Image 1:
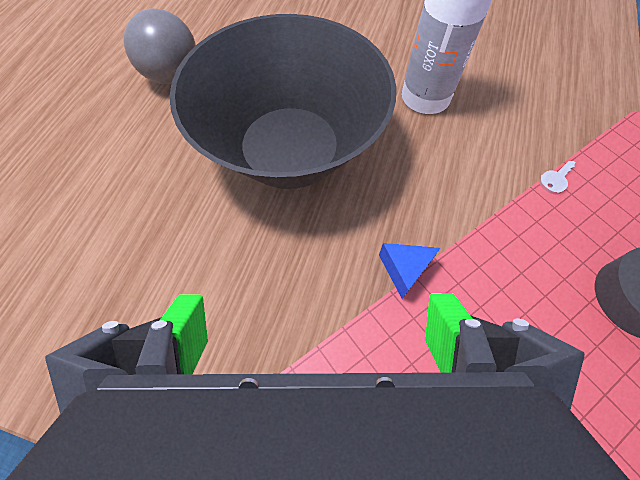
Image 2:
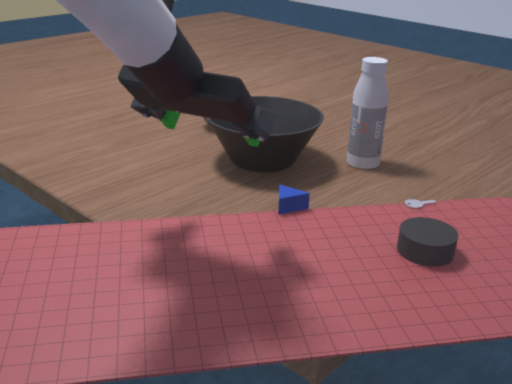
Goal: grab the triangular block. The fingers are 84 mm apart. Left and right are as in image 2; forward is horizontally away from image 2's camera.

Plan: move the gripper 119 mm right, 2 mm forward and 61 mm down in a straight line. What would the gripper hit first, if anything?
Nothing
